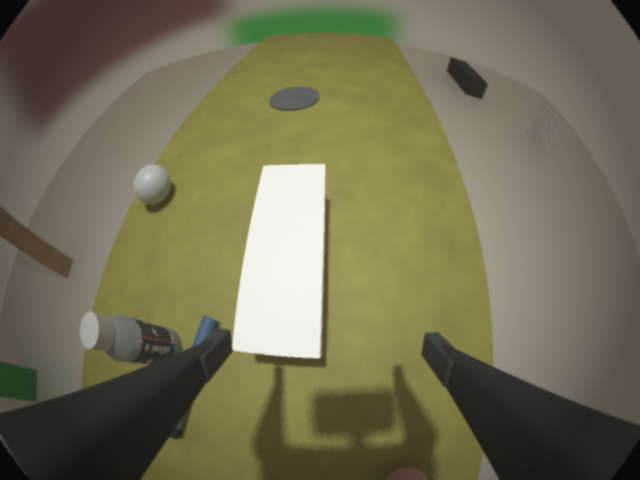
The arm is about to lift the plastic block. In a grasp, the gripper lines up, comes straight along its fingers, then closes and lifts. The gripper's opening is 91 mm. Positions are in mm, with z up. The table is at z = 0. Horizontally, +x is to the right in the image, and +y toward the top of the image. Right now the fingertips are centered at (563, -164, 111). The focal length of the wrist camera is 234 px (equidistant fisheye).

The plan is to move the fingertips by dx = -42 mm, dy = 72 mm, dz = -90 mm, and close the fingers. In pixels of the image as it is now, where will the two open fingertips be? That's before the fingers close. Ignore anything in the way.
(235, 268) and (330, 270)

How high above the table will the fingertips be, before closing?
21 mm

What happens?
It's held firmly, and lifts cleanly.

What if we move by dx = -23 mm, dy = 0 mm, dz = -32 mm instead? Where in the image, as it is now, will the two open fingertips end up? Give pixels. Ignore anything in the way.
(218, 340) and (365, 350)

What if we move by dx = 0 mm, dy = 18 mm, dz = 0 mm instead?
(235, 305) and (418, 308)
